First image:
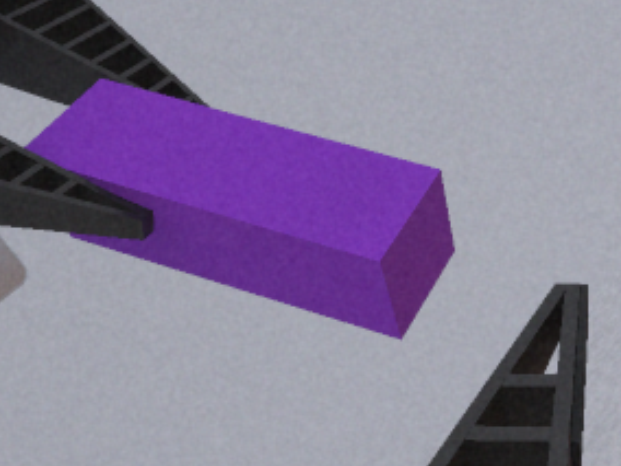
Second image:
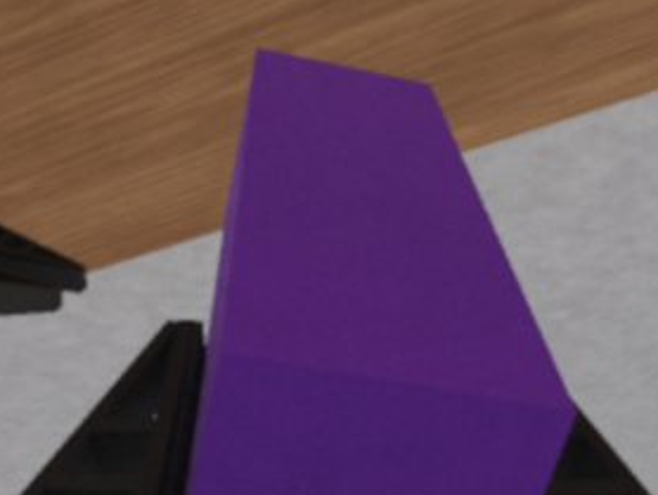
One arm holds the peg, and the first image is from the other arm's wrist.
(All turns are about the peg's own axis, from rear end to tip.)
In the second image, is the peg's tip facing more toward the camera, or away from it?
away
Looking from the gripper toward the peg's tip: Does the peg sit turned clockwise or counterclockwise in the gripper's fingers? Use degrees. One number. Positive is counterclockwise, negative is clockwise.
-12.3
